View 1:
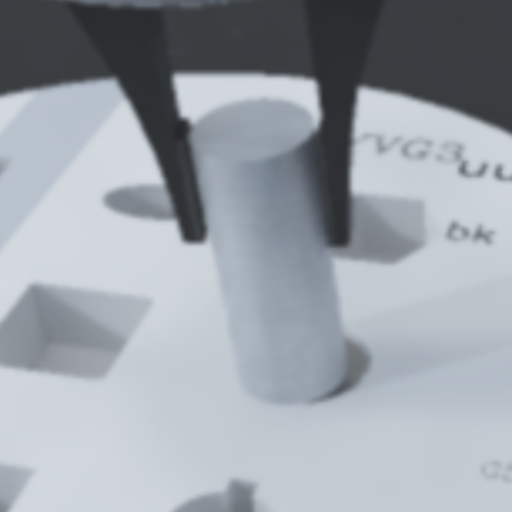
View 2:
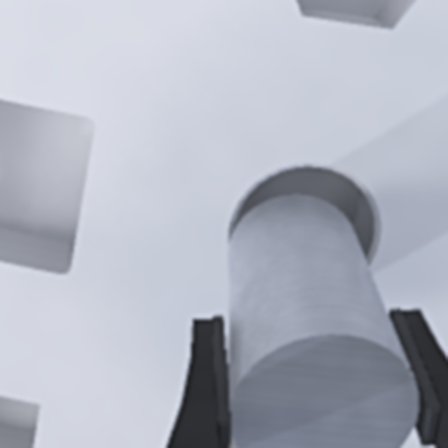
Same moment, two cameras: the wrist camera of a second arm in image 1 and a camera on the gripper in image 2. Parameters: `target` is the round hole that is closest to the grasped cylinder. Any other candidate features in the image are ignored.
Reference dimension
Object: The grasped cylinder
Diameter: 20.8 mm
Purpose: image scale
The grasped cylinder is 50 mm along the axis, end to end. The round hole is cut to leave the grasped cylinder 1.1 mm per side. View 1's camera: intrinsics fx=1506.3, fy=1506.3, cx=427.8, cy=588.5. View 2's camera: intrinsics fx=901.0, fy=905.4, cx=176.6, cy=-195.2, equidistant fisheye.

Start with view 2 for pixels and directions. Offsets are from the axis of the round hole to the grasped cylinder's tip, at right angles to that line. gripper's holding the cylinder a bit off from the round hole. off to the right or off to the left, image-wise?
to the left

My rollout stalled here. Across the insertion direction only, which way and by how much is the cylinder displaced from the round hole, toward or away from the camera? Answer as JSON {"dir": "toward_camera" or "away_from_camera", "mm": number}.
{"dir": "away_from_camera", "mm": 2.3}

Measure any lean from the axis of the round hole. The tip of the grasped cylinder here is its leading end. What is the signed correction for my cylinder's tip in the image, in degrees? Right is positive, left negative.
-2.4°

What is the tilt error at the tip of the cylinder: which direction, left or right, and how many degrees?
Right, 2.4°
